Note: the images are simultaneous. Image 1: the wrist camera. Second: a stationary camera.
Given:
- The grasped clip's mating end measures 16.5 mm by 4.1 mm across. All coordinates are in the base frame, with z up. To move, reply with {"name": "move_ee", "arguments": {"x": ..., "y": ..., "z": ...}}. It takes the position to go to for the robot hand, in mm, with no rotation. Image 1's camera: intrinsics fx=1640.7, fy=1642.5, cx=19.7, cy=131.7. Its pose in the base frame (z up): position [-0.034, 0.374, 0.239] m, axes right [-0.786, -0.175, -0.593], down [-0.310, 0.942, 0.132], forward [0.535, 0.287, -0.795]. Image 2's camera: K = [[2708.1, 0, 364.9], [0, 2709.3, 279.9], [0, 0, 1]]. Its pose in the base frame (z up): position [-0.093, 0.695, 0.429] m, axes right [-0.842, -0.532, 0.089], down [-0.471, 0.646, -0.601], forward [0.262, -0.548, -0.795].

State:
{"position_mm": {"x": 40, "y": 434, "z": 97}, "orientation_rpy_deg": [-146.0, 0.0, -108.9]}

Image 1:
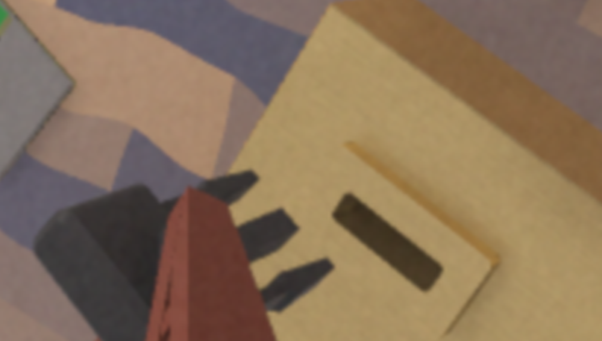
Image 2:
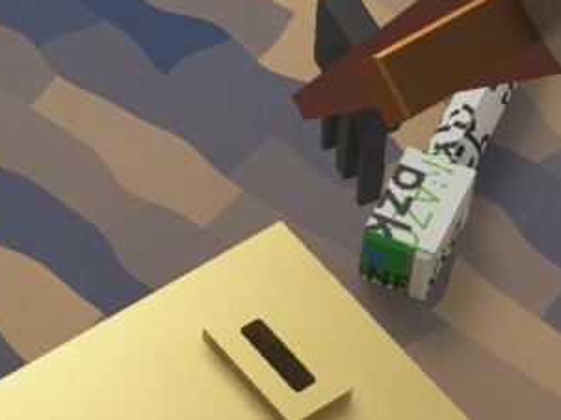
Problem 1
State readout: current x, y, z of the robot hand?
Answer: {"x": 40, "y": 434, "z": 97}
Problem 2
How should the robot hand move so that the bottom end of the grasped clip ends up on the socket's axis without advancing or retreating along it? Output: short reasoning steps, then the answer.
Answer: Now at {"x": 40, "y": 434, "z": 97}
Move by {"x": 4, "y": 12, "z": 0}
x: 40 + 4 = 44
y: 434 + 12 = 446
z: 97 + 0 = 97
Answer: {"name": "move_ee", "arguments": {"x": 44, "y": 446, "z": 97}}
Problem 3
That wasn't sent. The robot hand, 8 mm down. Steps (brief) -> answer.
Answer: Now at {"x": 40, "y": 434, "z": 97}
Move by {"x": 0, "y": 0, "z": -8}
x: 40 + 0 = 40
y: 434 + 0 = 434
z: 97 - 8 = 89
Answer: {"name": "move_ee", "arguments": {"x": 40, "y": 434, "z": 89}}
